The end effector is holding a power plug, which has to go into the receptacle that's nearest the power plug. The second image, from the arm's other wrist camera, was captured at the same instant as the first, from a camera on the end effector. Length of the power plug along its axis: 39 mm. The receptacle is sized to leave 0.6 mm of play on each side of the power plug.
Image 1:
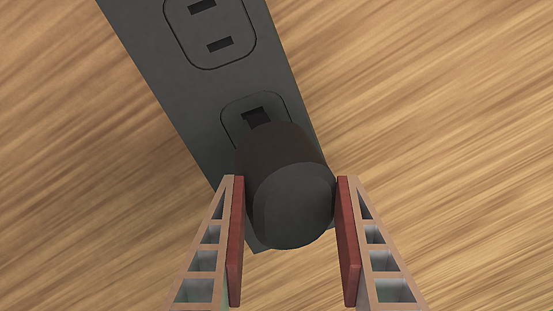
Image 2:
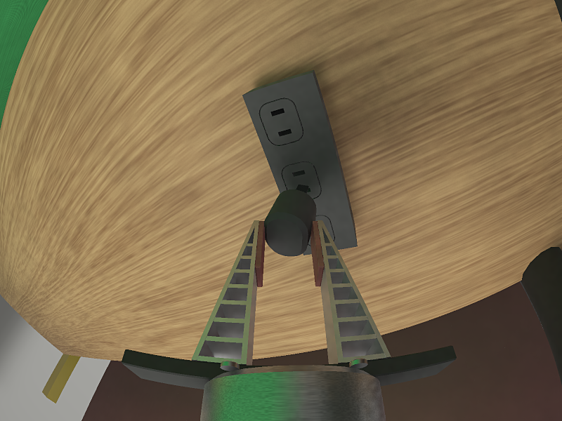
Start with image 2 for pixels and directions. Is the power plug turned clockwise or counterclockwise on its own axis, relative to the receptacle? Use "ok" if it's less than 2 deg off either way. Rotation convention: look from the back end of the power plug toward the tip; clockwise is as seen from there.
clockwise

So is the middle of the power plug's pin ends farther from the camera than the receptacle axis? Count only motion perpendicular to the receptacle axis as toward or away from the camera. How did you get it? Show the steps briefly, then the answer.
Image 2: tip at (303, 194), receptacle at (301, 182)
Image 1: tip at (256, 132), receptacle at (259, 127)
Let g be the gap along the axis, d the offset away from image 2's camera, and s the offset to the right in image 2
s ≈ 2.2 mm
In image 2 it looks 7.2 mm out along the axis: 0.47 g + 0.88 d - 0.01 s = 7.2
In image 1 it looks 1.4 mm out along the axis: 0.62 g - 0.77 d - 0.18 s = 1.4
Solving: g = 7.9 mm, d = 4.0 mm
Answer: yes

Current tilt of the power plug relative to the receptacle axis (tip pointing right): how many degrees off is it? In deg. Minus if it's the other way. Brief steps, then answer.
Tip at (303, 194)
30 mm back along its center line: (289, 226)
If it were straight, that would be at (298, 224)
The difference has a component of 8.8 px left
At about 1.96 px/mm, that's 8.8 / 1.96 = 4.5 mm
Its back end leans asin(4.5 / 30) = 9° that way, so its tip points right
Answer: 9

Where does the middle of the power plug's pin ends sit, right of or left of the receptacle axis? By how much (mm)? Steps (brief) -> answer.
Tip at (303, 194), receptacle at (301, 182)
Gap along the axis ≈ 7.9 mm
Pushed straight in, it lands at (304, 188)
Its miss has a component of 3.5 px right
Scale that way ≈ 1.61 px/mm
Offset = 3.5 / 1.61 = 2.2 mm
Answer: 2.2 mm right

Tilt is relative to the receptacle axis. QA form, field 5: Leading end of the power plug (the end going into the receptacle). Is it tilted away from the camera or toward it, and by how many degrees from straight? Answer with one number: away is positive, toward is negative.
-5°

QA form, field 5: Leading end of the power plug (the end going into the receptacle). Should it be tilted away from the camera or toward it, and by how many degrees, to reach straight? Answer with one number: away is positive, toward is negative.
5°
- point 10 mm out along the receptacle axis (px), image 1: (263, 146)
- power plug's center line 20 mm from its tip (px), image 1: (275, 169)
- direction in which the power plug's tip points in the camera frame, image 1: [-0.30, -0.56, 0.77]
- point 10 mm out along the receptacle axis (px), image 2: (300, 190)
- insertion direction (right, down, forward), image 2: [0.15, -0.55, 0.82]
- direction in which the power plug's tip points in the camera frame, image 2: [0.30, -0.59, 0.75]
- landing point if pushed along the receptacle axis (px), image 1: (253, 117)

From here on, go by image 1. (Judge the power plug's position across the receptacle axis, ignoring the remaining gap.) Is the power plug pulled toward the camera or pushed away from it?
pulled

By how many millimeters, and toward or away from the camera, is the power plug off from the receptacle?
4.4 mm toward the camera.
